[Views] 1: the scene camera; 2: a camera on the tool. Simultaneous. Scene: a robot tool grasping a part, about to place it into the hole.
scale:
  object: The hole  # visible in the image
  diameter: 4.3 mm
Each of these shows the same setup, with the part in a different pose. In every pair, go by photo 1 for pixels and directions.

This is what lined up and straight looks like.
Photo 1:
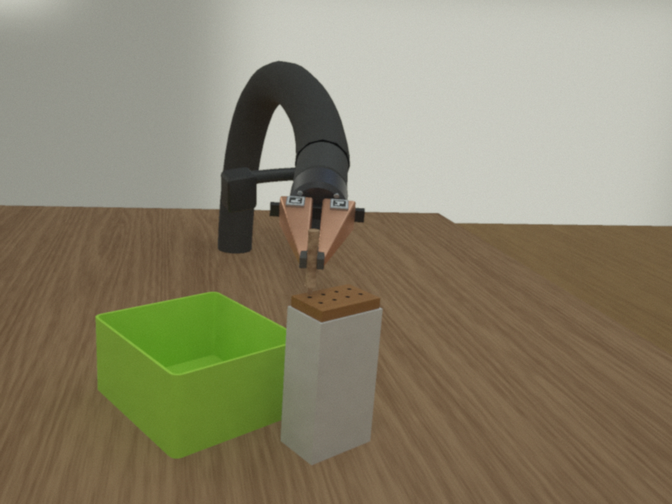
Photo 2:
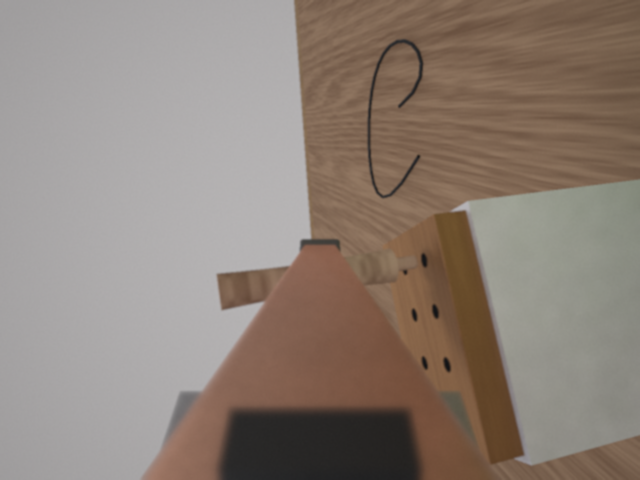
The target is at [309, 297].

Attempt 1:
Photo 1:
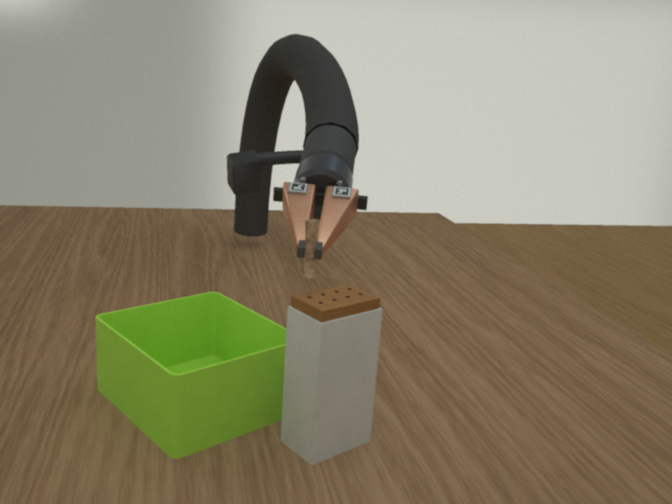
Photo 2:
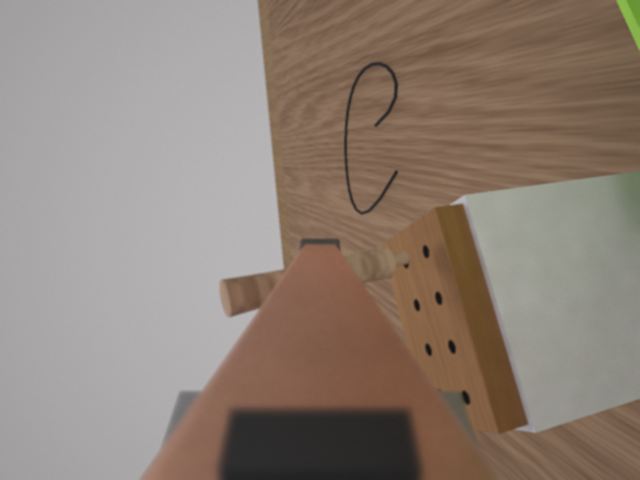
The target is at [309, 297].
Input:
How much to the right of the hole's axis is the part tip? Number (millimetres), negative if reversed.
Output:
-1.4

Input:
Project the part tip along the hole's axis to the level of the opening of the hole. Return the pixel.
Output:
[308, 295]

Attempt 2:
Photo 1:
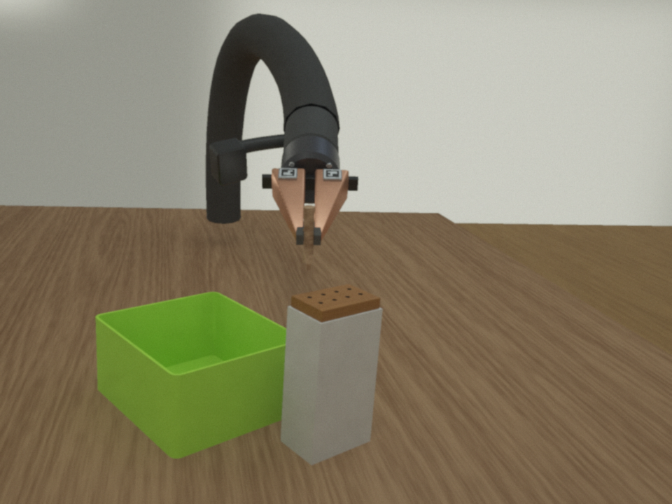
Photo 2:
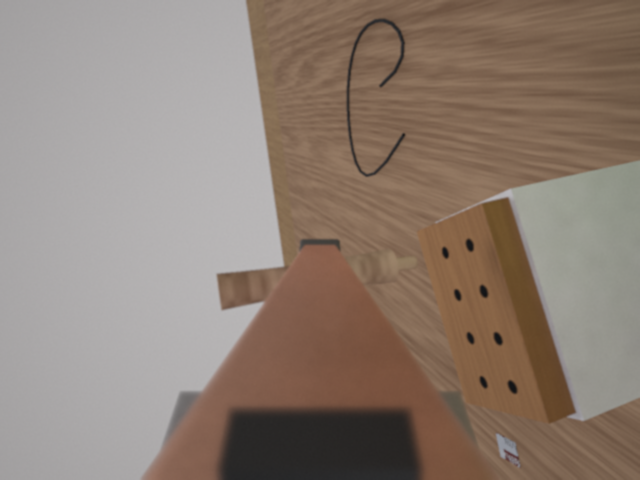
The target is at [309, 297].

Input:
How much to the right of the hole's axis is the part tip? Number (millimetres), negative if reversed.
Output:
-2.8

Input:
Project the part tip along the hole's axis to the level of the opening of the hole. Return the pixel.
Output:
[306, 295]

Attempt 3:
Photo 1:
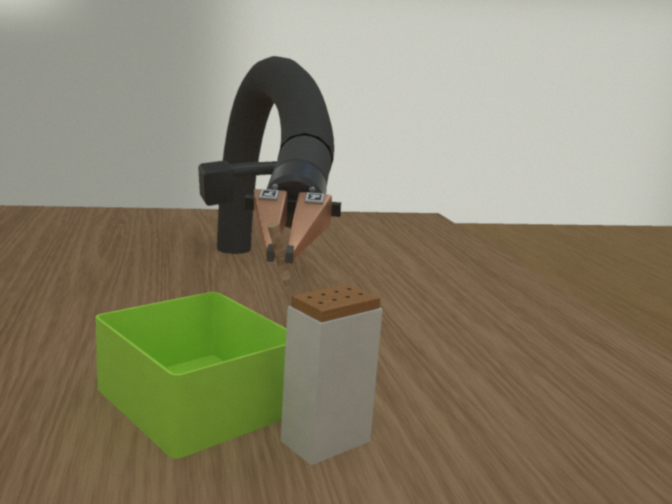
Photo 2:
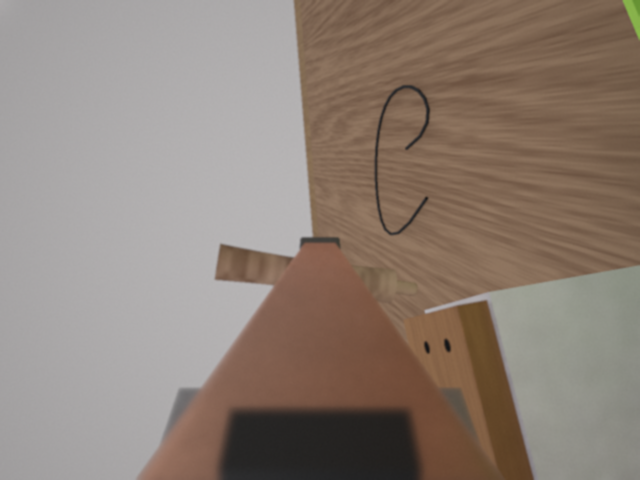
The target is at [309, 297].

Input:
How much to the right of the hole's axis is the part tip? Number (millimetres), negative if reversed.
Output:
-19.8

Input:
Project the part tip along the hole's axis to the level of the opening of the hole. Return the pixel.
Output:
[286, 297]

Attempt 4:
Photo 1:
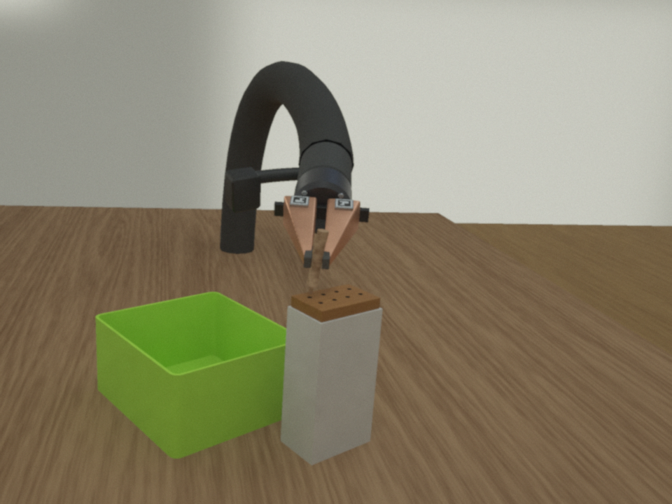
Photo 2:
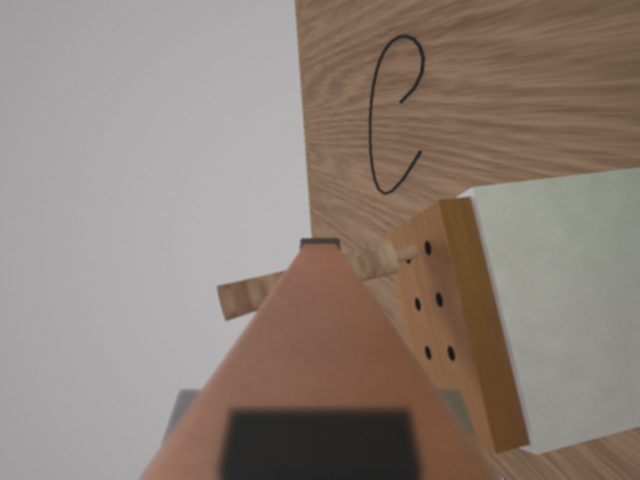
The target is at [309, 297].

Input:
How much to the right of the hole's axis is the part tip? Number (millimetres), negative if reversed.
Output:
0.2

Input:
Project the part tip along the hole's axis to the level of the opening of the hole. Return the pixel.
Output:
[309, 297]

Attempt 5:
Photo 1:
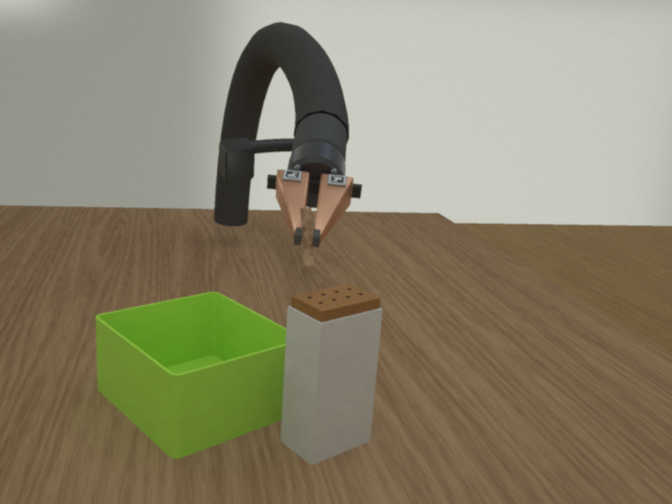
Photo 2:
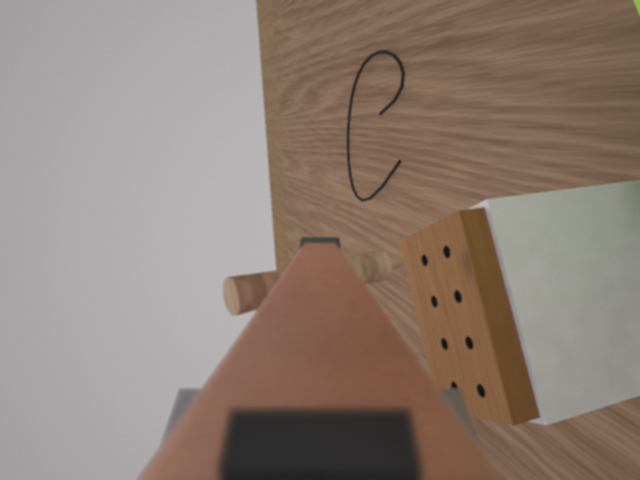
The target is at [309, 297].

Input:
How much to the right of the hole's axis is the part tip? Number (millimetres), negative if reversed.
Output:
-1.7

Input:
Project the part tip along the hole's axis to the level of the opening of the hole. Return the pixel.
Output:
[307, 295]
